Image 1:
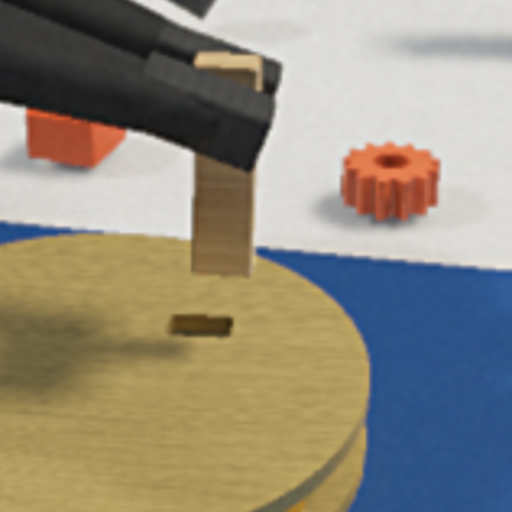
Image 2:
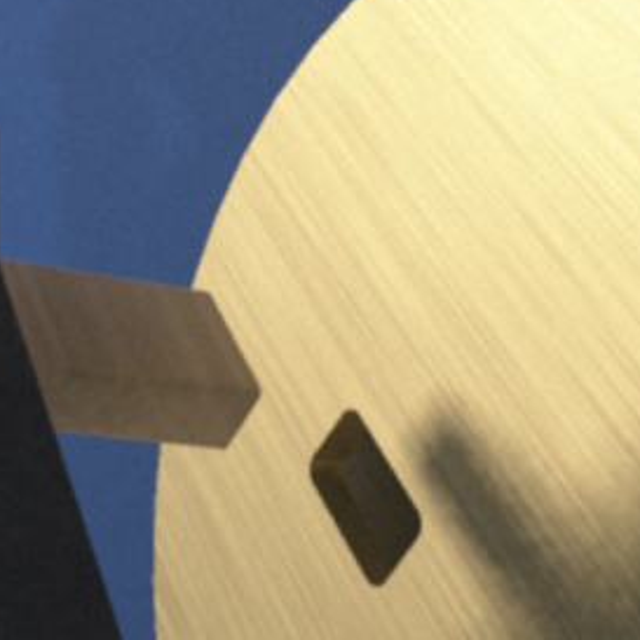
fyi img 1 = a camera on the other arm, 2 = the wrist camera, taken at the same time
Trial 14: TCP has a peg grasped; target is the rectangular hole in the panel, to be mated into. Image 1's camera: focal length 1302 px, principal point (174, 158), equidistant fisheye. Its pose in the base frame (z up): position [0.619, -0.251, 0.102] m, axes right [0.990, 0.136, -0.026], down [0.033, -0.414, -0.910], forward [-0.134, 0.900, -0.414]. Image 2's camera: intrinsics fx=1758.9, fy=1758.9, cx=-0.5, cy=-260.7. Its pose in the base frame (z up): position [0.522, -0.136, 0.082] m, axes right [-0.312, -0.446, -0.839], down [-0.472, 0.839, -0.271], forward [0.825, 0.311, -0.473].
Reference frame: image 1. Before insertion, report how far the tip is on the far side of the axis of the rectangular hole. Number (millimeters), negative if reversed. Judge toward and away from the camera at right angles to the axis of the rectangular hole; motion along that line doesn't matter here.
-6.4
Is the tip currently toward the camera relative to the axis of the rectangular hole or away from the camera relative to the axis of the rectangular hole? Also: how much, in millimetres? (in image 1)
6.4 mm toward
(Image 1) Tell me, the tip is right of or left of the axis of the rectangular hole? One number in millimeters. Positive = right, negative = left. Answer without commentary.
3.9
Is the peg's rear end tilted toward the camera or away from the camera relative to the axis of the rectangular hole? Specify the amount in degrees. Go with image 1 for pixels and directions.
1° away
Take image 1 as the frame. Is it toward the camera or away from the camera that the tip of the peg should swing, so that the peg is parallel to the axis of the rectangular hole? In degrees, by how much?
1° away
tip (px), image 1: (222, 268)
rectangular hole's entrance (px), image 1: (200, 325)
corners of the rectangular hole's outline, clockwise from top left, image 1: (170, 313), (234, 316), (230, 338), (164, 335)
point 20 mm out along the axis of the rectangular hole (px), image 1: (197, 223)
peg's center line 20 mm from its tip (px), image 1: (225, 155)
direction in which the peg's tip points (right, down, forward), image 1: [-0.01, 0.92, 0.40]
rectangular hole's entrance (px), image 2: (363, 495)
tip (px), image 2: (217, 368)
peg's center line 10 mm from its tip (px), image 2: (99, 353)
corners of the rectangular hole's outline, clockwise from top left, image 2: (351, 400), (428, 525), (375, 596), (303, 468)
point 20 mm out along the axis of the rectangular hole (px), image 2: (146, 475)
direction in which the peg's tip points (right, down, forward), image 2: [0.86, 0.27, 0.44]
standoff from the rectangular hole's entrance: 14.9 mm
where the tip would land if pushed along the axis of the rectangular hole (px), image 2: (372, 389)
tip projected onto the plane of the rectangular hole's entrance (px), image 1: (223, 345)
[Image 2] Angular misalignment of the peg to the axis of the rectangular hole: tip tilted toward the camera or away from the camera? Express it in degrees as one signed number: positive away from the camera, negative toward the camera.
-2
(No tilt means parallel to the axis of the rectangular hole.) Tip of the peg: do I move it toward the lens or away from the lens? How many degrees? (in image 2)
Away from the lens, 2°
